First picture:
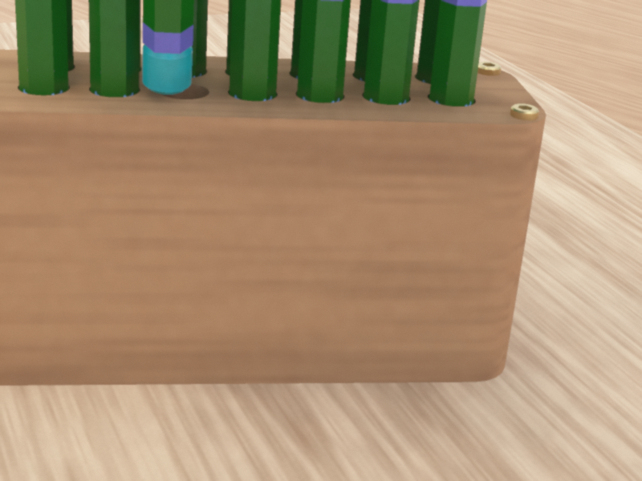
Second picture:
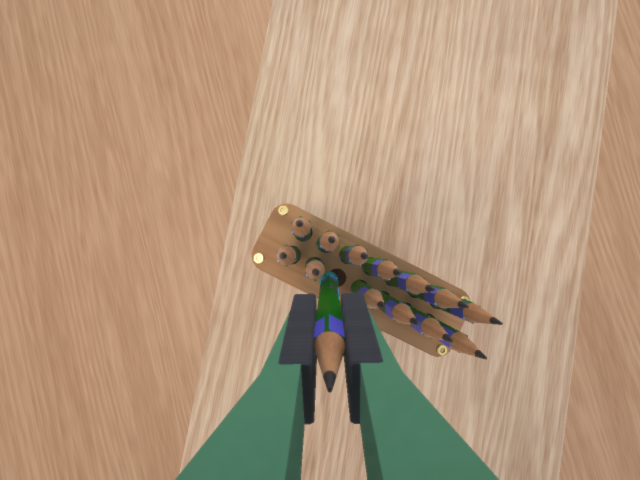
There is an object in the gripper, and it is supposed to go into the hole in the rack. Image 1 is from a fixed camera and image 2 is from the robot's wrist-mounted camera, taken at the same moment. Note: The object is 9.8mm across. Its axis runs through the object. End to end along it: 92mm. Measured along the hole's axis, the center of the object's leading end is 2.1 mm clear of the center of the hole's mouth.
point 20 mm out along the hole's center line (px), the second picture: (341, 281)
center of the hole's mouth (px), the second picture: (337, 277)

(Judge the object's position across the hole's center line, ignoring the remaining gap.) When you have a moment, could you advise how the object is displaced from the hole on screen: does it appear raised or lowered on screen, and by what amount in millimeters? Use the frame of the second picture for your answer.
Lowered, 1.1 mm
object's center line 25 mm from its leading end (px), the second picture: (329, 293)
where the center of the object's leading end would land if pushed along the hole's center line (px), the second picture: (328, 279)

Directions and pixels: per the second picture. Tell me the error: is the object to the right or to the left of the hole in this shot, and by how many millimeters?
To the left, 4.5 millimeters

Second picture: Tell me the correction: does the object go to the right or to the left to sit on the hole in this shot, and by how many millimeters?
To the right, 4.5 millimeters
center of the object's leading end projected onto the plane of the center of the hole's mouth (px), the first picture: (166, 95)
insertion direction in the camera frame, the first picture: [-0.07, 0.90, 0.43]
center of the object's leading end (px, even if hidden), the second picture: (329, 280)
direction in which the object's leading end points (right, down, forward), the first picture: [-0.09, 0.82, 0.57]
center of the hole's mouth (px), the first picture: (184, 91)
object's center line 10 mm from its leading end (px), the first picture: (167, 40)

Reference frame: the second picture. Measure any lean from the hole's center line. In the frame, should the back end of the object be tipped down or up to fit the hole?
up

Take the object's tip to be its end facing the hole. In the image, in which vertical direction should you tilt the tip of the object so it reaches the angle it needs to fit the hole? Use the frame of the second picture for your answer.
Down
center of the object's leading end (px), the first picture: (166, 85)
